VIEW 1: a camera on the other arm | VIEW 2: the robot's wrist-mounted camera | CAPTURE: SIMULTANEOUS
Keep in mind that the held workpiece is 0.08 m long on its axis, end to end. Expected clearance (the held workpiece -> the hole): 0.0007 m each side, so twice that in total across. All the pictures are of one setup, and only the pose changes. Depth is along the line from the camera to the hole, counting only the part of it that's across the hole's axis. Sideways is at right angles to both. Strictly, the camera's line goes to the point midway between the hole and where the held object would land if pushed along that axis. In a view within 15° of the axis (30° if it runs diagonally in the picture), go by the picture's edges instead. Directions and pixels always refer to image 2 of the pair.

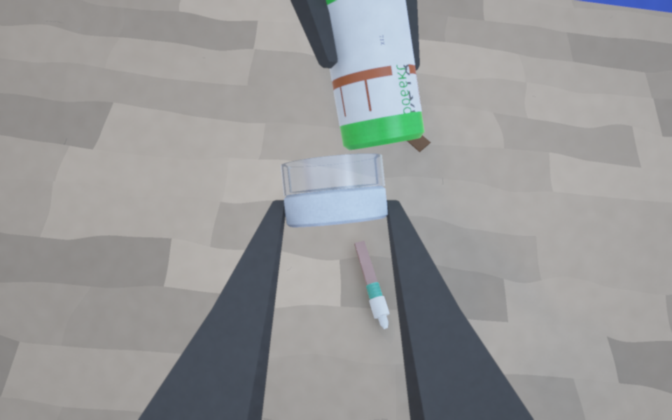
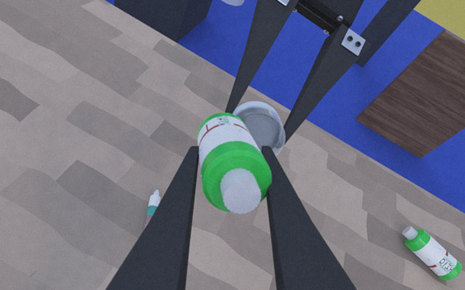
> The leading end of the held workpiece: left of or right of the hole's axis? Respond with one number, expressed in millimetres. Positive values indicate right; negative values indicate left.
-22.8
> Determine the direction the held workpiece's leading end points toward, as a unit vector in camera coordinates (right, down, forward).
[-0.14, -0.36, 0.92]

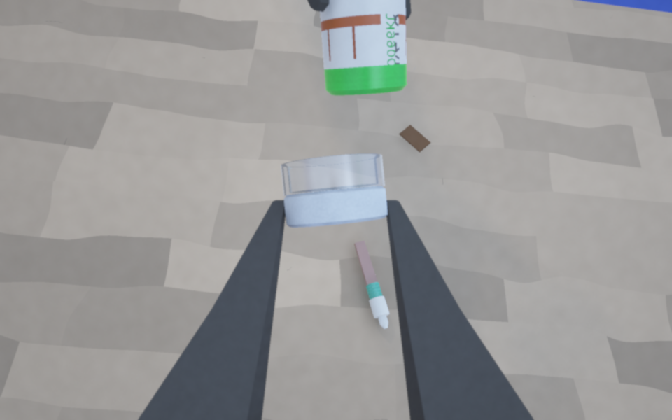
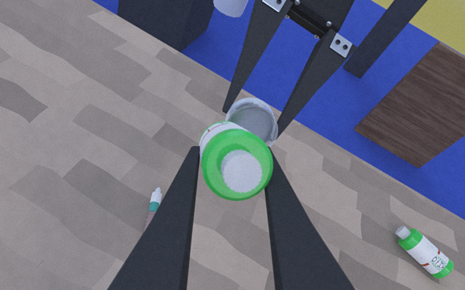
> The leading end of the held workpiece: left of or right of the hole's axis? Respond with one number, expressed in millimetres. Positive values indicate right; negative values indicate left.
-20.1
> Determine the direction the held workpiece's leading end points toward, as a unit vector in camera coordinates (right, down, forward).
[-0.13, -0.14, 0.98]

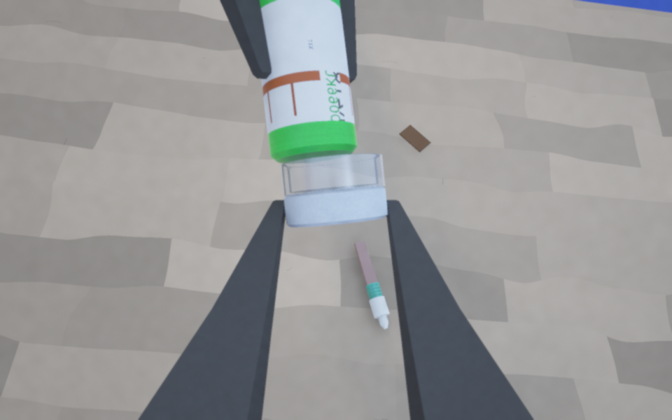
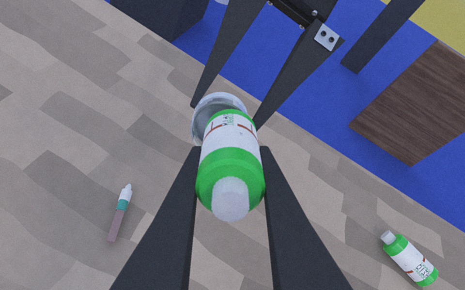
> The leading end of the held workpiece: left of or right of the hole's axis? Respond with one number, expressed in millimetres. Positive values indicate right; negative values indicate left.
+7.1
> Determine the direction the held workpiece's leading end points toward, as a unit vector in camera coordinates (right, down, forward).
[0.00, -0.45, 0.89]

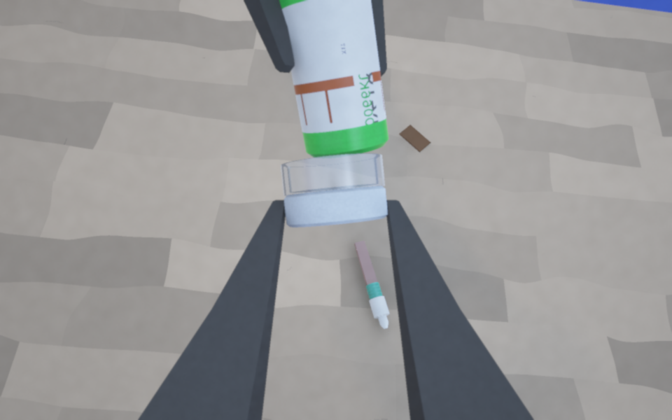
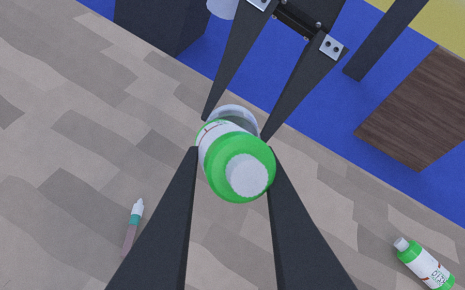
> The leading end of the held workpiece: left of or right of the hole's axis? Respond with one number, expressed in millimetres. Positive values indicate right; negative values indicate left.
-8.2
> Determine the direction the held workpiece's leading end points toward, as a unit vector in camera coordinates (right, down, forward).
[-0.20, -0.19, 0.96]

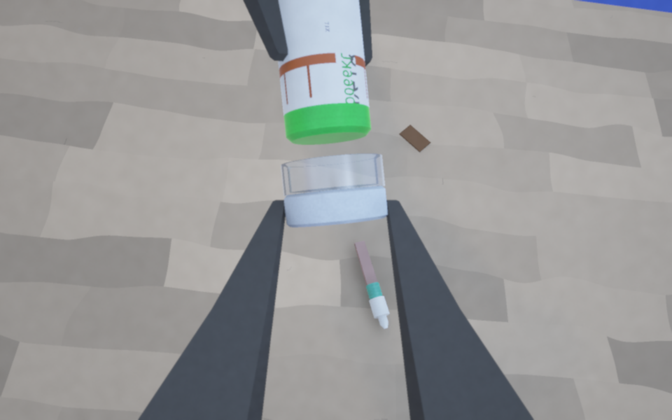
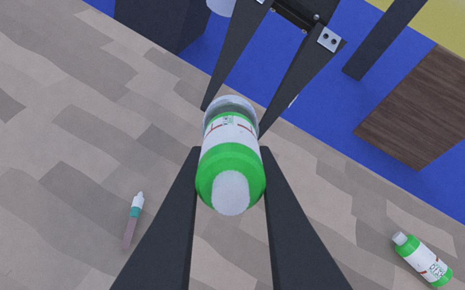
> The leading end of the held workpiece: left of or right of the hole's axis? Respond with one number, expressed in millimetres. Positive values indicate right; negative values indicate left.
0.0
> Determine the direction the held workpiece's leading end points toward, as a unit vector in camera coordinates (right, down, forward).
[-0.01, -0.38, 0.93]

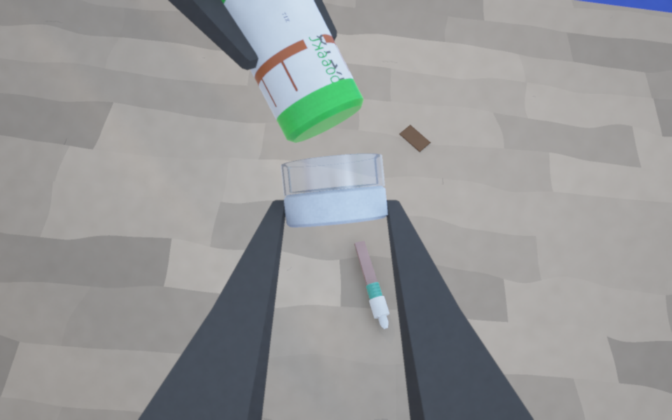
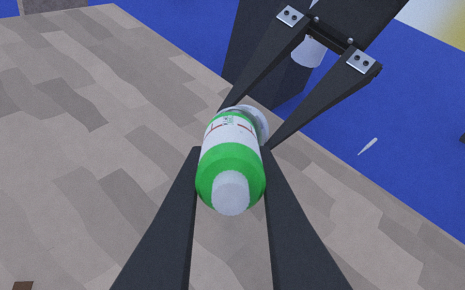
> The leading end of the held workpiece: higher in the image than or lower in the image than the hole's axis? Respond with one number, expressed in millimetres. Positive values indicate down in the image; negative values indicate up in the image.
-1.2
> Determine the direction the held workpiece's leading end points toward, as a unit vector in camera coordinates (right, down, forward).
[-0.01, -0.38, 0.93]
